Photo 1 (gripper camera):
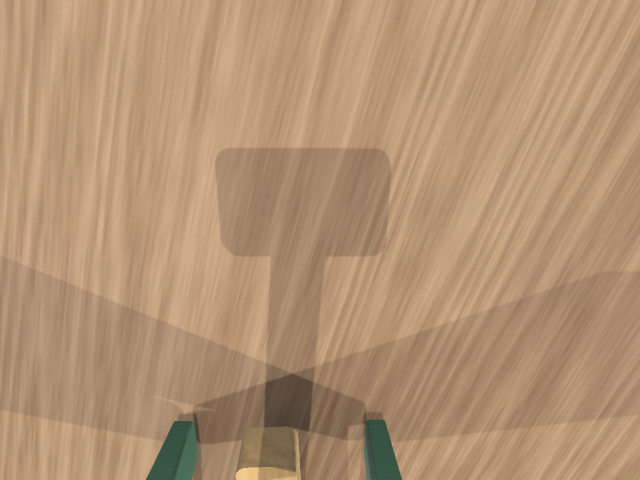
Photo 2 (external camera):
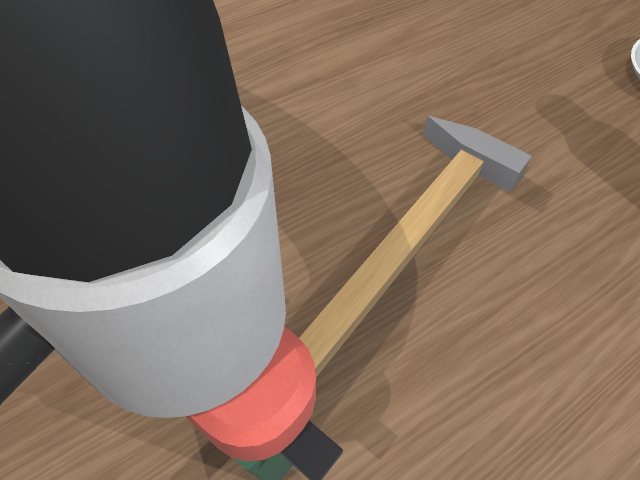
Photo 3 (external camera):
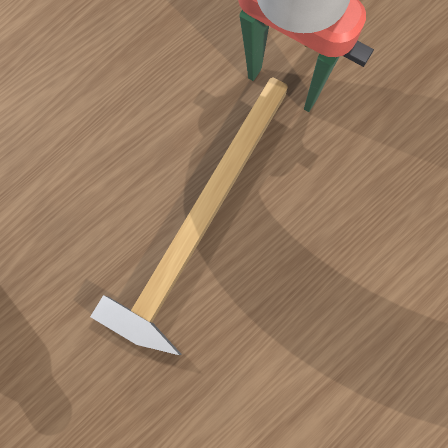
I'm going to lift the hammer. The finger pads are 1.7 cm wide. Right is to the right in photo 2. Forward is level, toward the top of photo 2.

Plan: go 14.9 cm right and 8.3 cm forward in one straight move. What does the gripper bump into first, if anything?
The hammer
